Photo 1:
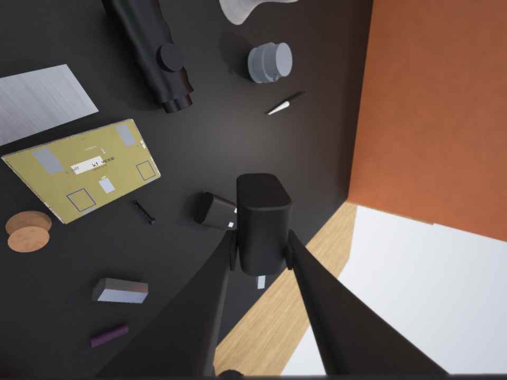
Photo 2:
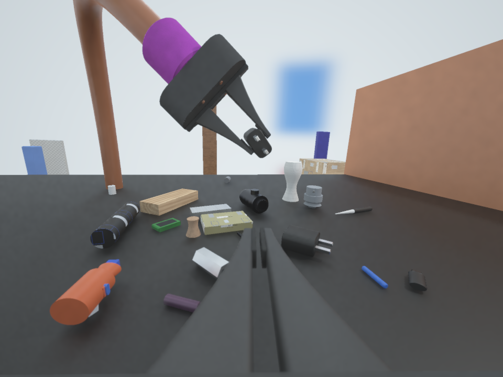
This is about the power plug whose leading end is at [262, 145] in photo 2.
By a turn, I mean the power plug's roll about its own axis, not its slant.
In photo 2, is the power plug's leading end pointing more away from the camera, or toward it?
toward

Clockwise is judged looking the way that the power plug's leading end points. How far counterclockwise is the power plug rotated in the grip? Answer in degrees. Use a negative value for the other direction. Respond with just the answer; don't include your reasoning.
8
